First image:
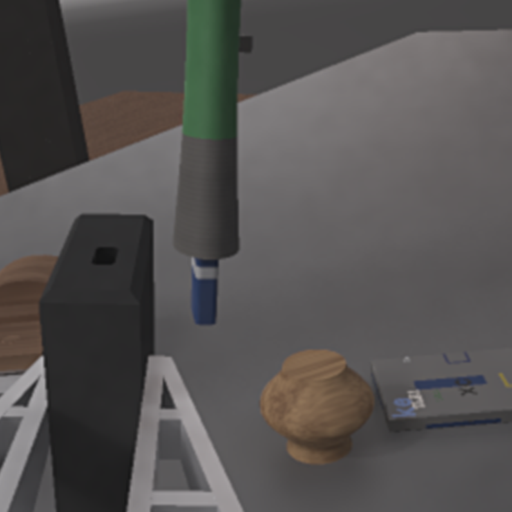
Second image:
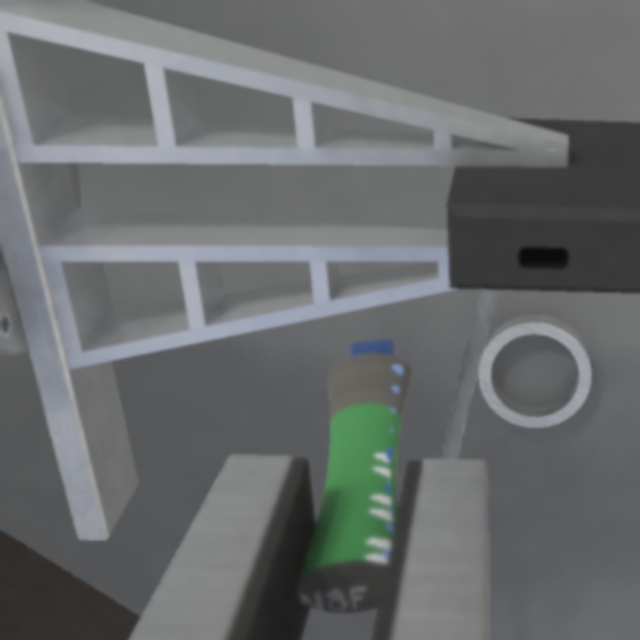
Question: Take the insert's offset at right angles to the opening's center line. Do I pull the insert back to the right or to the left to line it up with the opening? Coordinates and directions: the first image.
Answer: left

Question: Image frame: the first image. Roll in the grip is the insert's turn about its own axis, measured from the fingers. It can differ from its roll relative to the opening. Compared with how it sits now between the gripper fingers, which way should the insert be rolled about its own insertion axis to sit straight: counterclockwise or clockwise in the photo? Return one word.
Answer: clockwise

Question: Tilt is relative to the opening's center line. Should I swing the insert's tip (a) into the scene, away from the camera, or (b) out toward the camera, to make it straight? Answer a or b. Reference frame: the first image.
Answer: a

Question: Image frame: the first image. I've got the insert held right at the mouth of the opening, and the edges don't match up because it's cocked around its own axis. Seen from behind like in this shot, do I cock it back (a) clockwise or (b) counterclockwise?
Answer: a

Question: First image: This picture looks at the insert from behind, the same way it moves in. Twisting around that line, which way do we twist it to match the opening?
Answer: Clockwise.

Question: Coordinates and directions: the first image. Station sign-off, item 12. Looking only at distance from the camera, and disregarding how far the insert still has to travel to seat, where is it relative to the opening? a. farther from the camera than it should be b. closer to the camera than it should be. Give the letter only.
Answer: b
